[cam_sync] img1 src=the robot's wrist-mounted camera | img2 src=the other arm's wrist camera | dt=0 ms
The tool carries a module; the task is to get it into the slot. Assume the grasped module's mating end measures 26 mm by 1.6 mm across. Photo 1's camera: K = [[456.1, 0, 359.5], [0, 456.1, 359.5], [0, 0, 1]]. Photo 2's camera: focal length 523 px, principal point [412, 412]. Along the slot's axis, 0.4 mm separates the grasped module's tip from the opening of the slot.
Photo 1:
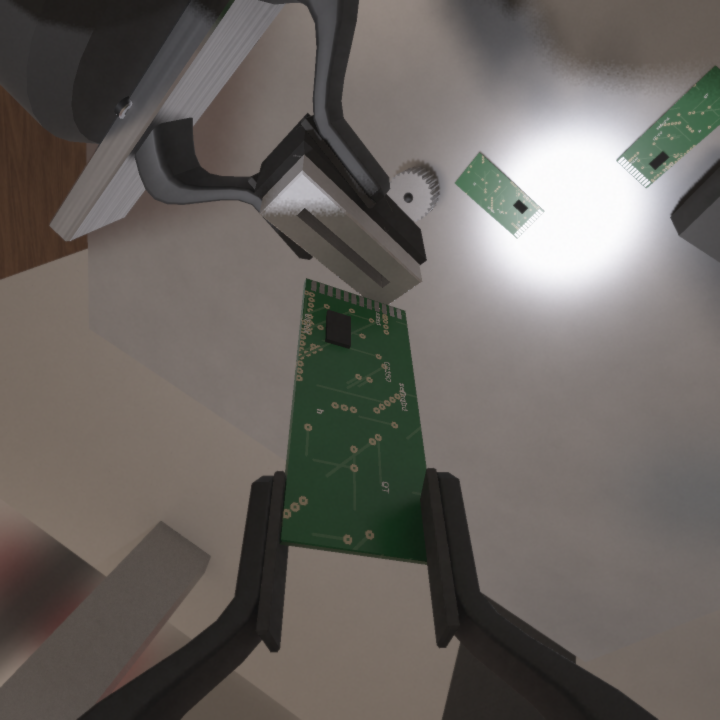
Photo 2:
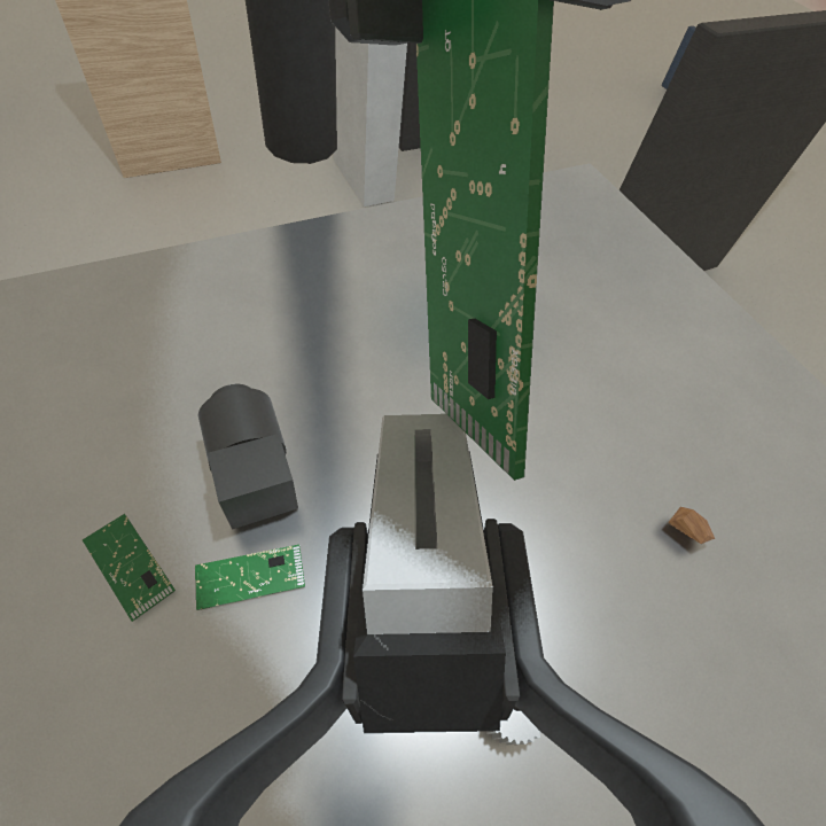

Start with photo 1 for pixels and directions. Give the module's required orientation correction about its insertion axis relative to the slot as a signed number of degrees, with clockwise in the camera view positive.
23°

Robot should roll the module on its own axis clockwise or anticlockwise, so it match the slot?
clockwise

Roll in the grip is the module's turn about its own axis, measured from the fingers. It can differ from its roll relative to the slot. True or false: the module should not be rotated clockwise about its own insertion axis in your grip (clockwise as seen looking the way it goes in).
True

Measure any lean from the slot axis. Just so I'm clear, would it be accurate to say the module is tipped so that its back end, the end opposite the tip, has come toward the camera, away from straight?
Yes

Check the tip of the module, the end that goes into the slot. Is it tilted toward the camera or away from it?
Away from it

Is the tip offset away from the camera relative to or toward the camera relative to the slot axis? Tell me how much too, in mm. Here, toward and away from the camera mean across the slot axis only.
away, 13 mm

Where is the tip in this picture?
[356, 296]

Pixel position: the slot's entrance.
[346, 251]

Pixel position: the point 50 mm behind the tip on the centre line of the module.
[361, 487]

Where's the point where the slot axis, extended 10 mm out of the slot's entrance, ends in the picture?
[346, 280]

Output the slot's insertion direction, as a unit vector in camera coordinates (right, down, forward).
[-0.02, -0.75, 0.66]

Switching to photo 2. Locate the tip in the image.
[471, 434]

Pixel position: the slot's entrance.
[424, 479]

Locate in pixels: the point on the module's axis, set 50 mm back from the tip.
[472, 28]

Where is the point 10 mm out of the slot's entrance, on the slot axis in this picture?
[422, 412]

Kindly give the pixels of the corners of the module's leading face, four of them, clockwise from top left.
[431, 400], [439, 398], [524, 478], [514, 481]

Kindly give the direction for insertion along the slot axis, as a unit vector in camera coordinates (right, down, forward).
[0.03, 0.88, 0.47]

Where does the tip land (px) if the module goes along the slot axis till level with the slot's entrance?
[471, 436]

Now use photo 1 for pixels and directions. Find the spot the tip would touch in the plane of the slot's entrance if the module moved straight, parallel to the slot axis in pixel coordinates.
[356, 295]

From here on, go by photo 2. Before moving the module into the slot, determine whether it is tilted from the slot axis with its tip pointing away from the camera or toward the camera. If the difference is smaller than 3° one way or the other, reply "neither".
neither

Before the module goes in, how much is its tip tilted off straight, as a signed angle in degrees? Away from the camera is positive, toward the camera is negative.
+2°
